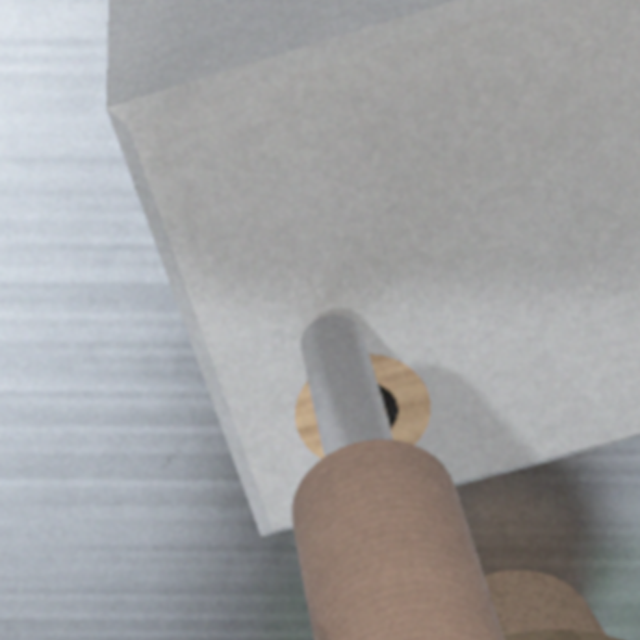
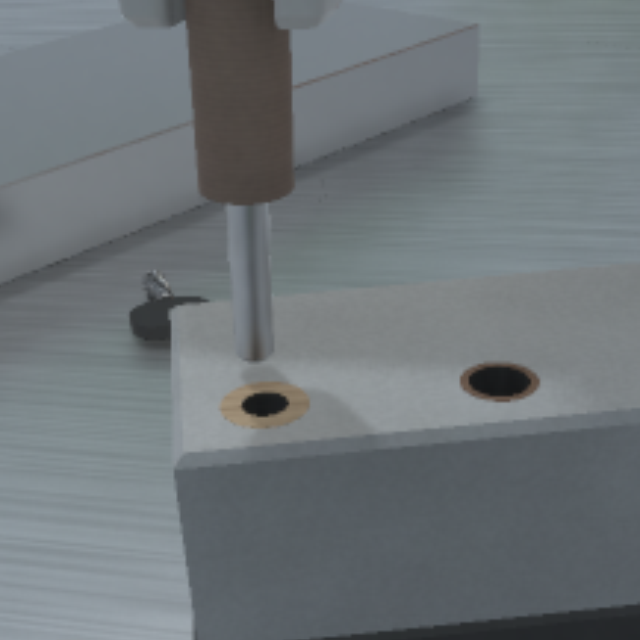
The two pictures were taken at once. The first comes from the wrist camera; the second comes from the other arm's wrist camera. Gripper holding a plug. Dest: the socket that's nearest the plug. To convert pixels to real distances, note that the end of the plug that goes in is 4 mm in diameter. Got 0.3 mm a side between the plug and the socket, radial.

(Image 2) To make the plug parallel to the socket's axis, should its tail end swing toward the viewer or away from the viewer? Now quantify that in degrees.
0.8° away
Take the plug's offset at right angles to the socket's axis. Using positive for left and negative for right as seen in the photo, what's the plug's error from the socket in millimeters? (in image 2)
+0.6 mm
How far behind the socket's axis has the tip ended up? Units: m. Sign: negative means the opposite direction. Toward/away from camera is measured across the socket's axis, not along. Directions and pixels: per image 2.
+0.0070
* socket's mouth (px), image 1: (362, 412)
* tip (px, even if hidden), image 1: (331, 338)
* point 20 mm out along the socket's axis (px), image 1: (402, 606)
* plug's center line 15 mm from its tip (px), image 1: (366, 476)
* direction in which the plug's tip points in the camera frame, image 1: [-0.03, -0.52, 0.85]
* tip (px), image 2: (254, 355)
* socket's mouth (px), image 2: (264, 404)
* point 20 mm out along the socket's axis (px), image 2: (249, 210)
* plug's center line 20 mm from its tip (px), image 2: (245, 166)
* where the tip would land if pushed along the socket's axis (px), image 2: (255, 370)
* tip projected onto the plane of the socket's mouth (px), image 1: (328, 324)
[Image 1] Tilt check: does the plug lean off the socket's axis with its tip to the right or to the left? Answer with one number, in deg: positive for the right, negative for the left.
-1.8
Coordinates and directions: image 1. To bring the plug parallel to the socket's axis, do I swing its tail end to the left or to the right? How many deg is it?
1.8° left
